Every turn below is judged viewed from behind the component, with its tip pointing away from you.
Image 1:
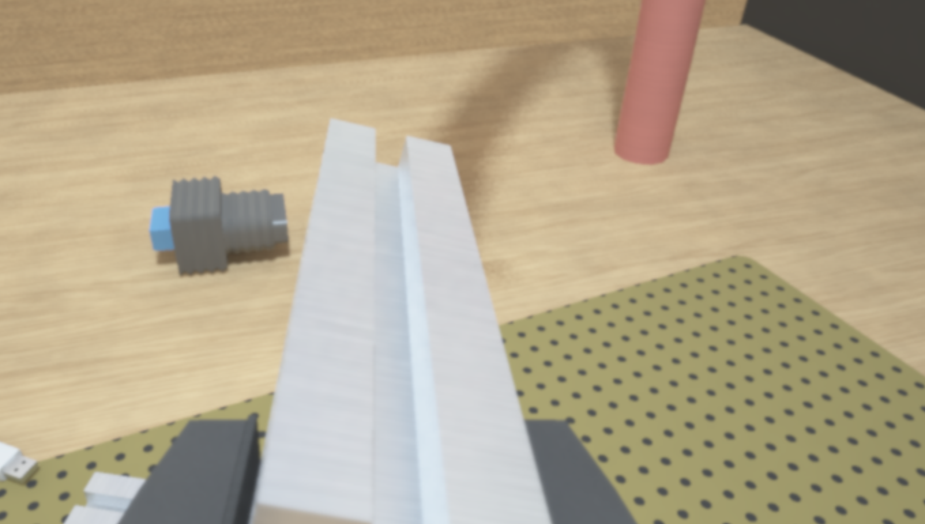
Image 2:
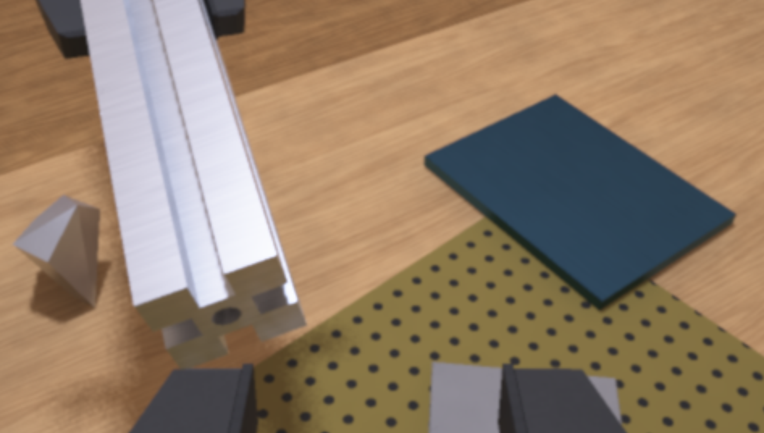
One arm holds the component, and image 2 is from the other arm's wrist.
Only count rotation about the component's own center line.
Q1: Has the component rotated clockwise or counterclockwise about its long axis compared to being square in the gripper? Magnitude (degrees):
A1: clockwise, 13.3°
